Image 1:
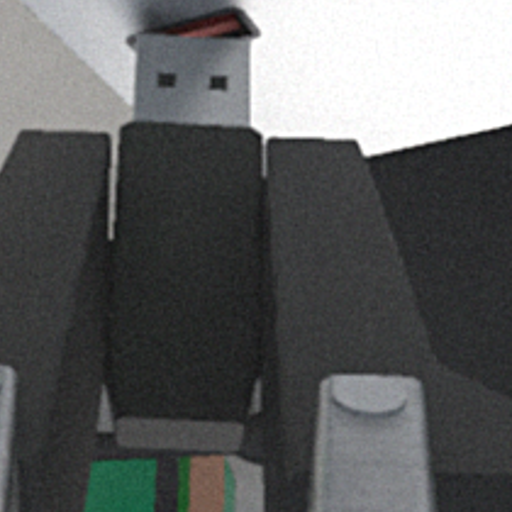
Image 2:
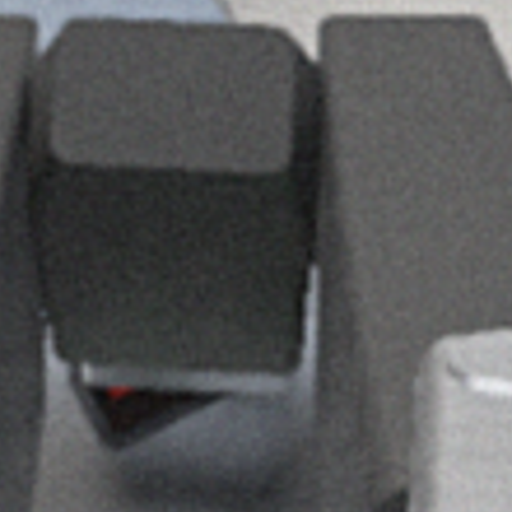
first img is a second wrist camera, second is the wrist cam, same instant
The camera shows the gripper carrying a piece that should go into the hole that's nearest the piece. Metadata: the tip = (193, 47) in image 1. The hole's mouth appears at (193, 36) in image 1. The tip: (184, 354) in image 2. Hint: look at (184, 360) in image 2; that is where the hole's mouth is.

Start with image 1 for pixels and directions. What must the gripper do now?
Twist the piece 31° counterclockwise, as seen from its rear end. Then push it straight in.
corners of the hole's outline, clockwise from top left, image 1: (131, 39), (235, 10), (255, 34), (153, 61)
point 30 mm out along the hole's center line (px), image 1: (184, 297)
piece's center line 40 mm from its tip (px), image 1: (180, 410)
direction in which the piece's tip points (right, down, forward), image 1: [0.04, -0.86, 0.51]
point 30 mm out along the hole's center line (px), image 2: (177, 192)
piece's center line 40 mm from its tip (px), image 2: (174, 111)
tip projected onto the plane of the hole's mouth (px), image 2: (184, 361)
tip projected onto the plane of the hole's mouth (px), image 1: (193, 36)
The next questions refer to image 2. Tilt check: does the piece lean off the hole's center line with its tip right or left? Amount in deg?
0°
